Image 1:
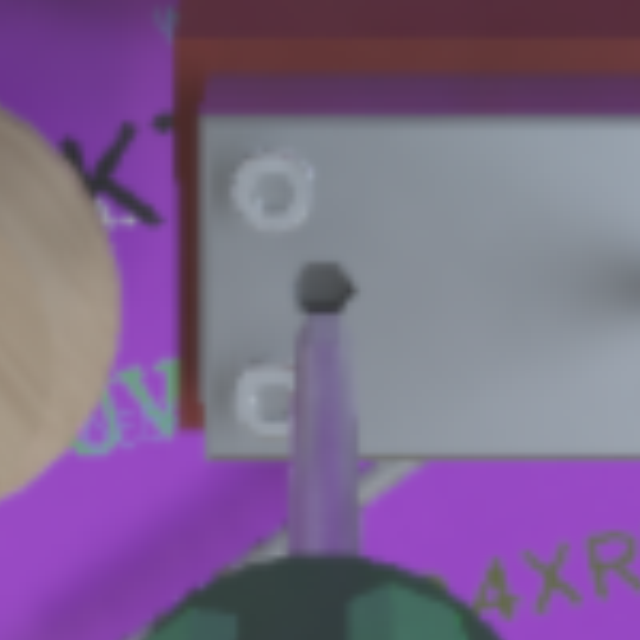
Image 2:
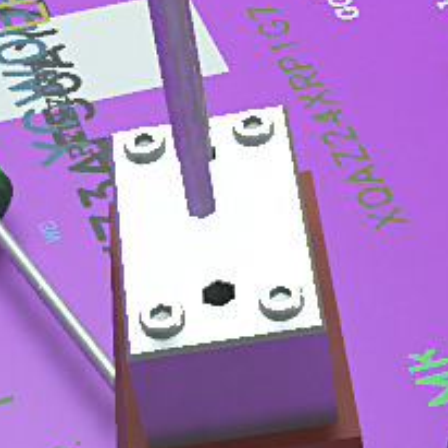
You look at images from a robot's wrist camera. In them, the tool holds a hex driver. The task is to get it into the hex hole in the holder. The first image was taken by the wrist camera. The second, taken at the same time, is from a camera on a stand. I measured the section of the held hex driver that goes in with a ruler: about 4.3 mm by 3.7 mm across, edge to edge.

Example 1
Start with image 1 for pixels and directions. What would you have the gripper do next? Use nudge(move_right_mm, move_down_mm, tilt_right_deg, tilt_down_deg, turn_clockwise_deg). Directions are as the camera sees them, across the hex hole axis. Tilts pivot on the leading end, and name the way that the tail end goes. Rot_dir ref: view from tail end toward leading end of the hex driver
nudge(-0.2, 0.2, 0, 0, 0)
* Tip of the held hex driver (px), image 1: [324, 337]
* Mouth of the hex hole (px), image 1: [322, 291]
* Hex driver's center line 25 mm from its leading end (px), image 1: [324, 428]
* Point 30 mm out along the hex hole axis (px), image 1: [322, 387]
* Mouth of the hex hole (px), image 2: [218, 293]
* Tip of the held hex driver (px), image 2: [202, 209]
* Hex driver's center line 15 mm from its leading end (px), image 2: [187, 124]
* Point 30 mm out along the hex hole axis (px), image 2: [189, 131]
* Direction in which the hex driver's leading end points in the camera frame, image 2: [0.15, 0.66, 0.74]
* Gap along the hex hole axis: 16.1 mm
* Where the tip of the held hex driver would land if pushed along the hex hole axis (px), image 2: [217, 292]
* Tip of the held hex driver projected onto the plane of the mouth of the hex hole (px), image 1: [324, 288]
